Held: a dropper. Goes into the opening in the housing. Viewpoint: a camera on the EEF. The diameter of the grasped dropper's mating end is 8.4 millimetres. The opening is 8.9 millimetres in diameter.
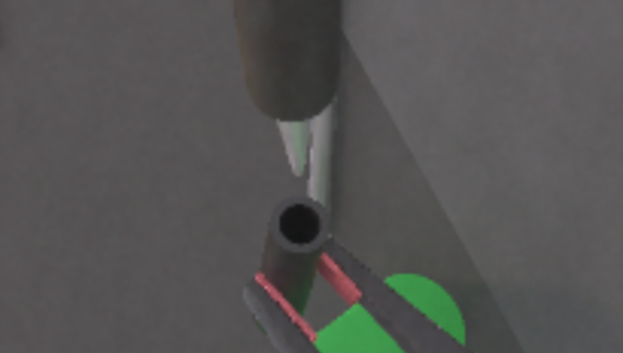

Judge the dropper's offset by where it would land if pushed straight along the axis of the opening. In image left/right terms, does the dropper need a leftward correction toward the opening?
No
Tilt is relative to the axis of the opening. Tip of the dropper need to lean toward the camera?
Yes
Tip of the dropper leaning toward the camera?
No
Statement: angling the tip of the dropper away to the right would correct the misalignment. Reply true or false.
false
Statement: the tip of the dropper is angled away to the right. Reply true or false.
true
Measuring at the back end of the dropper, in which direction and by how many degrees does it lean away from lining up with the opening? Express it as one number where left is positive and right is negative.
+4°
